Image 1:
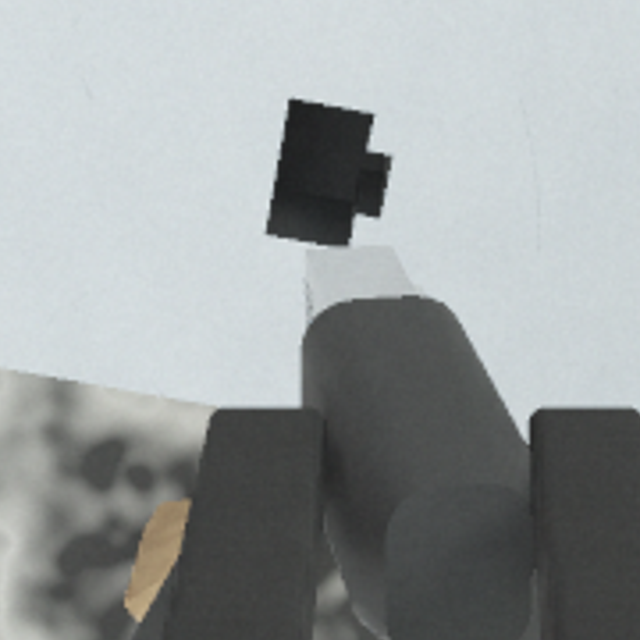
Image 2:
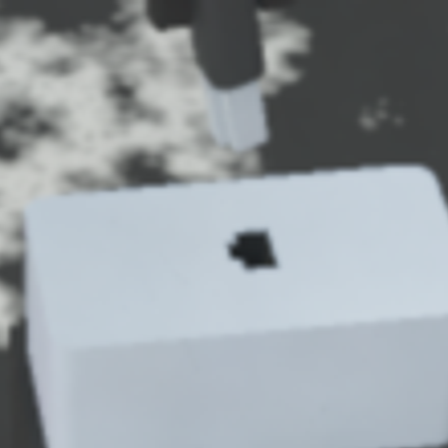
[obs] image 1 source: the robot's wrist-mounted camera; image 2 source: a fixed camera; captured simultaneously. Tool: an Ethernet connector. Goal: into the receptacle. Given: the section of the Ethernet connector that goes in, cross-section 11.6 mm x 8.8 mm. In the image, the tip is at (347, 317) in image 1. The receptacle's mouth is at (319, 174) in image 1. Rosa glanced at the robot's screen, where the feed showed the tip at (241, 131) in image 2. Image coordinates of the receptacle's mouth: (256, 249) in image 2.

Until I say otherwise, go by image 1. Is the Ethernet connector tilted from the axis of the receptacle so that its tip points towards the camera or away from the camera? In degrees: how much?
Towards, 1°
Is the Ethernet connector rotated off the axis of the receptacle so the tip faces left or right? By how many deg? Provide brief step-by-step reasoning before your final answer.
Tip at (347, 317)
30 mm back along its center line: (421, 485)
If it were straight, that would be at (334, 468)
The difference has a component of 88.7 px right
At about 15.44 px/mm, that's 88.7 / 15.44 = 5.7 mm
Its rear end leans asin(5.7 / 30) = 11° that way, so its tip points left
Answer: Left, 11°
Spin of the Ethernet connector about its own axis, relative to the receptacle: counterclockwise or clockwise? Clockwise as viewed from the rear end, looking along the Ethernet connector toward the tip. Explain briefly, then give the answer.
Across its tip, its midline runs from (290, 321) to (404, 313)
Matched to the receptacle, that would run from (291, 311) to (403, 324)
So it's rolled about 11° counterclockwise
Answer: Counterclockwise
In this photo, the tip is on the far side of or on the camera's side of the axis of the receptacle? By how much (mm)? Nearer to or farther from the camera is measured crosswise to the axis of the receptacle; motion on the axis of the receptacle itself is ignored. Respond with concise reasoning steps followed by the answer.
Image 1: tip at (347, 317), receptacle at (319, 174)
Image 2: tip at (241, 131), receptacle at (256, 249)
Let g be the gap along the axis, d the offset away from image 1's camera, and s the offset to the right in image 1
s ≈ 3.6 mm
In image 1 it looks 10.4 mm out along the axis: 0.27 g + 0.96 d - 0.03 s = 10.4
In image 2 it looks 22.3 mm out along the axis: 0.78 g + 0.6 d - 0.18 s = 22.3
Solving: g = 26.8 mm, d = 3.4 mm
Answer: Far side, 3.4 mm
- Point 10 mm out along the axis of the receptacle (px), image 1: (314, 207)
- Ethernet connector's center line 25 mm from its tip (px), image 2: (223, 21)
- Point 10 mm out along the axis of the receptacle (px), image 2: (258, 209)
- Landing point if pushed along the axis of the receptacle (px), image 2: (234, 241)
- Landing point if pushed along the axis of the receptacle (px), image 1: (357, 216)
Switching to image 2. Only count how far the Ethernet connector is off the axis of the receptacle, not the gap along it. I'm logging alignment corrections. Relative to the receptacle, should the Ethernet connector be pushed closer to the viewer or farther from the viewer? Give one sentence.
It should be pushed closer to the viewer.
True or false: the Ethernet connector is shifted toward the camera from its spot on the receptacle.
False
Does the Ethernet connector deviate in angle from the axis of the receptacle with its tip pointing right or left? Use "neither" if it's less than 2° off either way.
Right
